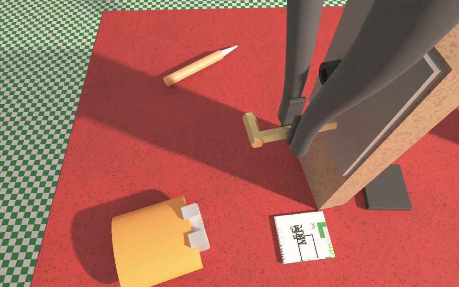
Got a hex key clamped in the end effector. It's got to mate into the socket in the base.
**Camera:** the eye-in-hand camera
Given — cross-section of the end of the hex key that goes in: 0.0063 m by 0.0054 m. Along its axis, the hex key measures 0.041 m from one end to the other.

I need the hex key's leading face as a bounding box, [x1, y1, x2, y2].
[331, 116, 337, 128]

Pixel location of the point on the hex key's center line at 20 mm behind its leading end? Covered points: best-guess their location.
x=293, y=131

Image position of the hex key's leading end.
x=334, y=122

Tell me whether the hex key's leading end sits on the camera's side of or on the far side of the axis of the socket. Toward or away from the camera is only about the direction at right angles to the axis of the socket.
Camera's side

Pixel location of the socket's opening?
x=324, y=75

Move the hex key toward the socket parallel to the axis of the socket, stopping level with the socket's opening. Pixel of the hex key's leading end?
x=334, y=122

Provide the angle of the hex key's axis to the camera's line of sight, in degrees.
64

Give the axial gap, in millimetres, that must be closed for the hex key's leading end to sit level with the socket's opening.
0.2 mm

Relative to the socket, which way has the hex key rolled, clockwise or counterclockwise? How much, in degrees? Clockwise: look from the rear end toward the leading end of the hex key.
Unclear from this view: probably between 14° clockwise and 22° counterclockwise. A closer look or another angle would help.

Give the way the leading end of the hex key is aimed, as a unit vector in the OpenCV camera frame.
[0.98, -0.19, 0.11]

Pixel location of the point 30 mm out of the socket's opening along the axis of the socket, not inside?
x=262, y=86

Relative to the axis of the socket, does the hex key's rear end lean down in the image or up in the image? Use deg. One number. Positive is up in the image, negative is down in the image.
0

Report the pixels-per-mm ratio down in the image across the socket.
2.2

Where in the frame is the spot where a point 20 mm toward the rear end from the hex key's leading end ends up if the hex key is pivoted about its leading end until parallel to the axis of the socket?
x=293, y=131
